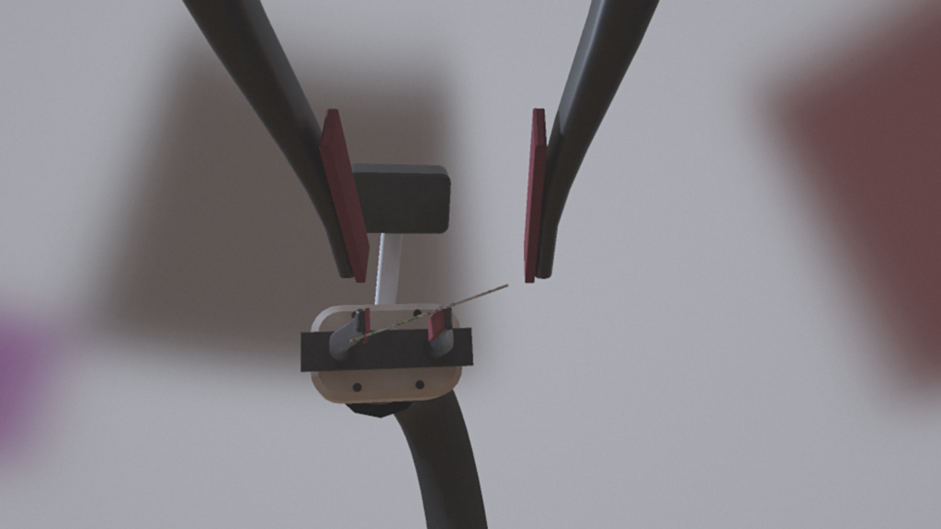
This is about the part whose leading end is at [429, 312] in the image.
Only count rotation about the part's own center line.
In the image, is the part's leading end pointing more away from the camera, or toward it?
Toward

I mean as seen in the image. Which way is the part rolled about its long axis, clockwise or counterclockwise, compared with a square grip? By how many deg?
Counterclockwise, 18 degrees
